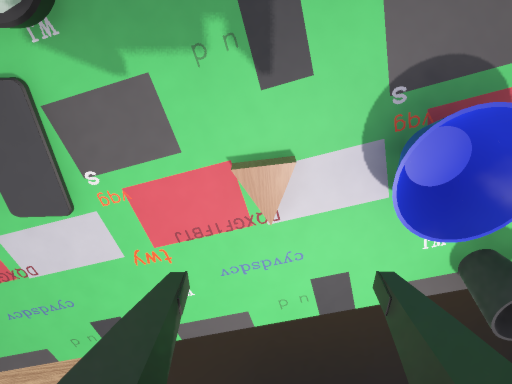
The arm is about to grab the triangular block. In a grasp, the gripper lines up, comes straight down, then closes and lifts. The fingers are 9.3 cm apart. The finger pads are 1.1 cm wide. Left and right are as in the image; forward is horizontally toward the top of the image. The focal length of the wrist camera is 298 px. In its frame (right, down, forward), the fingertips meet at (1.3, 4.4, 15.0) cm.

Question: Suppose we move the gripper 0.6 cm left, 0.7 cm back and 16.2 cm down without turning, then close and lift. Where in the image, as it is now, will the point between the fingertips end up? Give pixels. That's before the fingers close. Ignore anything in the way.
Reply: (264, 165)

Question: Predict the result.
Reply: It's held firmly, and lifts cleanly.
